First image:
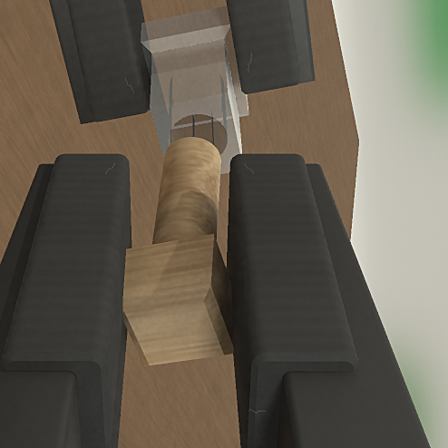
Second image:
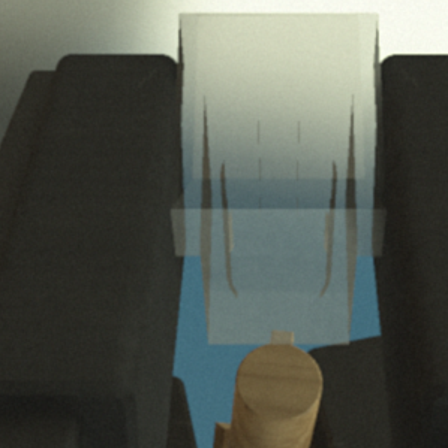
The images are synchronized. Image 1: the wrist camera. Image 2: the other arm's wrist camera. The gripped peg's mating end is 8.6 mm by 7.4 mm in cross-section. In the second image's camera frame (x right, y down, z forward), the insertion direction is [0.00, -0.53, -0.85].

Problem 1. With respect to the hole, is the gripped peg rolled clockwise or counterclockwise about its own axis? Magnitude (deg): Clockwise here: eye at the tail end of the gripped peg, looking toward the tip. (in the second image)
4° counterclockwise
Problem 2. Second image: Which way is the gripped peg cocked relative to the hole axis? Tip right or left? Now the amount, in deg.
4° right
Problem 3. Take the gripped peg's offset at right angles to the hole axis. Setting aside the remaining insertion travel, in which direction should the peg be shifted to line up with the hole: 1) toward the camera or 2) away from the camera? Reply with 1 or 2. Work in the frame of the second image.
2
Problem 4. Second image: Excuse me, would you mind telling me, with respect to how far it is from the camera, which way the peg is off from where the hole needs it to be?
Too near the camera
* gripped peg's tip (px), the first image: (192, 159)
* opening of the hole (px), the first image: (198, 139)
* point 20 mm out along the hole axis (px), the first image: (200, 229)
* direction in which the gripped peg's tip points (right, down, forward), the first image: [0.08, -0.68, 0.73]
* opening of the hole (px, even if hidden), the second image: (278, 269)
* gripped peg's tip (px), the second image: (279, 381)
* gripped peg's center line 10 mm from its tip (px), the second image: (271, 427)
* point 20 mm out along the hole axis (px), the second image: (278, 376)
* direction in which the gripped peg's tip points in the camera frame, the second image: [0.07, -0.53, -0.85]
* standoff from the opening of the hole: 11.2 mm
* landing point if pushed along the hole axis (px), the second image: (279, 320)
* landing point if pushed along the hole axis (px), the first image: (191, 112)
